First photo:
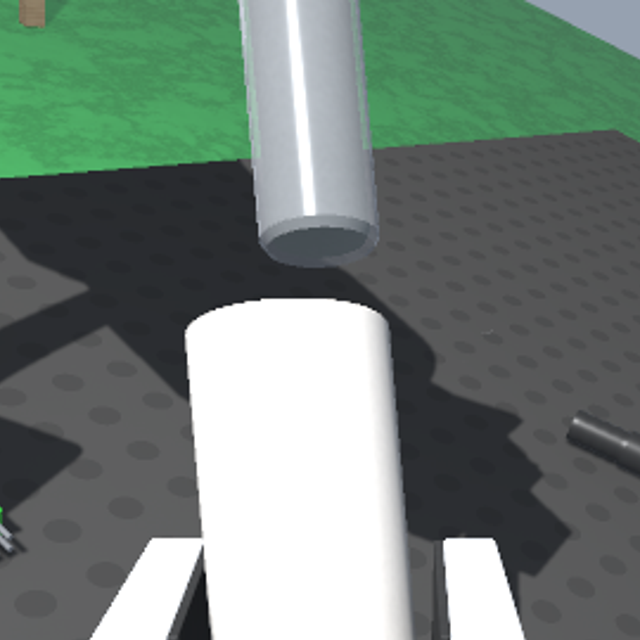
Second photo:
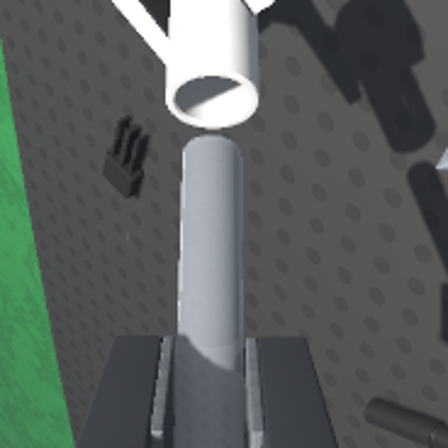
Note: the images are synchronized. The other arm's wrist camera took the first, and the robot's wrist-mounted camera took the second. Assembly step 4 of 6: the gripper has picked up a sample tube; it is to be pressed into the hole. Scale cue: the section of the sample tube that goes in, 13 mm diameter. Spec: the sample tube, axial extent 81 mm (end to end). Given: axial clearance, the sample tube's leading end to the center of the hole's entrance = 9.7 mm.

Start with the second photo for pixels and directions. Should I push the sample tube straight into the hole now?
Not yet. Move the sample tube 5 mm nearer to the camera. Then slide it straight in.
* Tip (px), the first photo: x=320, y=248
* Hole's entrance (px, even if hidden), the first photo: x=288, y=329
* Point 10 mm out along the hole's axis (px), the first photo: x=280, y=235
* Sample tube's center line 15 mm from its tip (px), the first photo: x=308, y=112
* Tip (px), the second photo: x=212, y=150
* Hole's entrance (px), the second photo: x=212, y=101
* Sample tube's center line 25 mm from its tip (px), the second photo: x=211, y=249
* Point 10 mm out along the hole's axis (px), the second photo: x=212, y=137
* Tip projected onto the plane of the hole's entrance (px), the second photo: x=212, y=115
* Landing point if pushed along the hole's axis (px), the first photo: x=328, y=336
